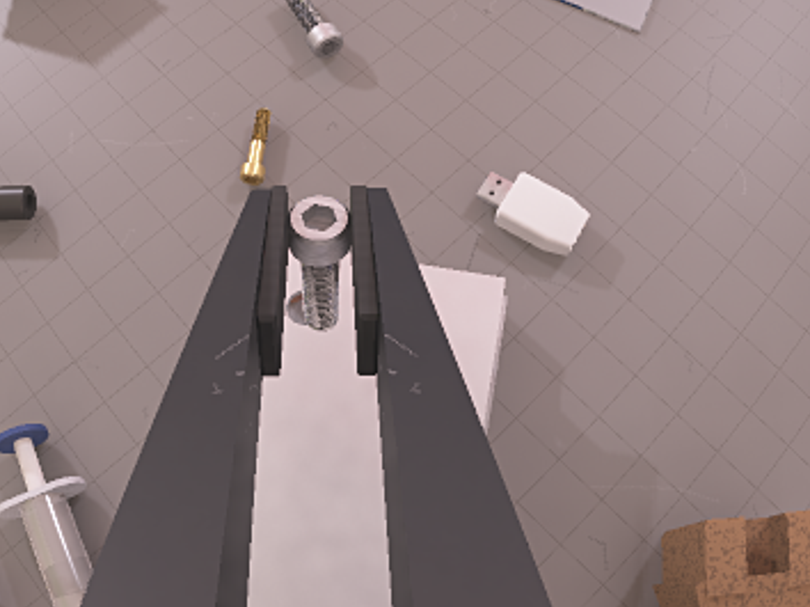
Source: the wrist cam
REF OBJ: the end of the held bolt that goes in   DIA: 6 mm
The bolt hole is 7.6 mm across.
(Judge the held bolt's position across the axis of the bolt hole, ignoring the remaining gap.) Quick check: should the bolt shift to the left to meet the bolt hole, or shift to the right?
It should shift to the left.

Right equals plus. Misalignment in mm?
2.4 mm

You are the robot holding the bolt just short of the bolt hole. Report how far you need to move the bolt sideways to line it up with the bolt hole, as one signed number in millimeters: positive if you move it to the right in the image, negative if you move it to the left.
-2.4 mm

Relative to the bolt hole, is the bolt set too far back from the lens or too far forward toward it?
Too far forward toward the lens, 11.7 mm.

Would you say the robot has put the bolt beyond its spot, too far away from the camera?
No

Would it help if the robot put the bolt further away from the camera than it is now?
Yes

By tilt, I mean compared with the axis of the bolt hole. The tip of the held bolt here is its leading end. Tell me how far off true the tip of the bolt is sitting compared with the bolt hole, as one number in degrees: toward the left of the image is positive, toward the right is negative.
8°

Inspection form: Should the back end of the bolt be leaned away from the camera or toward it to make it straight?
The back end should be leaned 11° toward the camera.

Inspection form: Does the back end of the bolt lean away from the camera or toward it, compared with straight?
The back end leans 11° away from the camera.

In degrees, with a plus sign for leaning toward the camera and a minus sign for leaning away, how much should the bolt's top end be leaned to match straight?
+11°
